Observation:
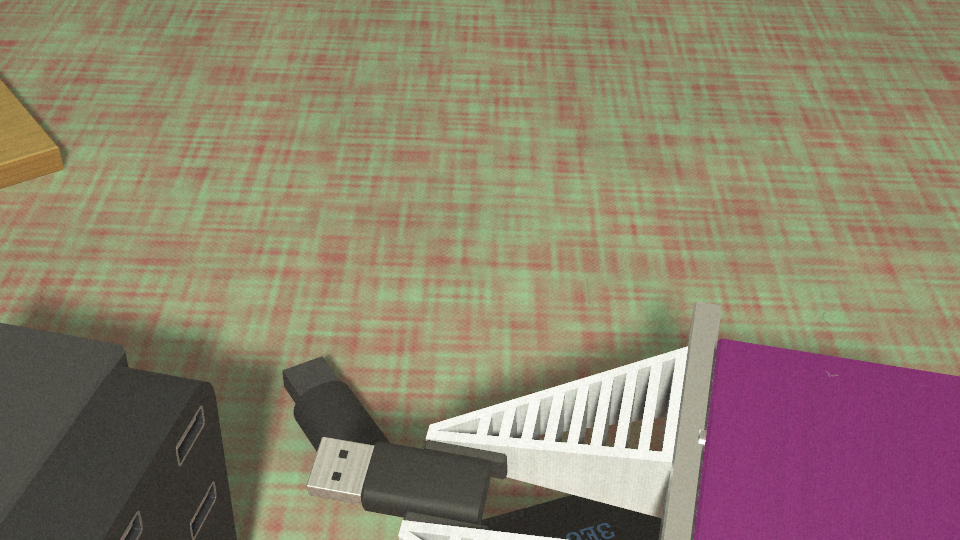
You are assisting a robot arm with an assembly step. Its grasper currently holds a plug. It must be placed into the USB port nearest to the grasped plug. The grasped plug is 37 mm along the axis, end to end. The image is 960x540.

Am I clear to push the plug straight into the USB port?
Not yet. Roll the plug 16° clockwise, as seen from its rear end. Shift the plug 1 mm toward the top of the picture and 2 mm to the near side. Then slide it straight in.
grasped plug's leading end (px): (315, 465)
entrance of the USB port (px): (190, 435)
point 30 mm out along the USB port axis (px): (323, 460)
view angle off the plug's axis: 75°
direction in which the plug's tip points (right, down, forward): [-0.98, -0.14, 0.15]
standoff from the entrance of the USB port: 28 mm
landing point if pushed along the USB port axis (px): (191, 441)
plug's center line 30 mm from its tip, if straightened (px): (452, 492)
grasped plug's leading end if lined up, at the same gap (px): (314, 459)
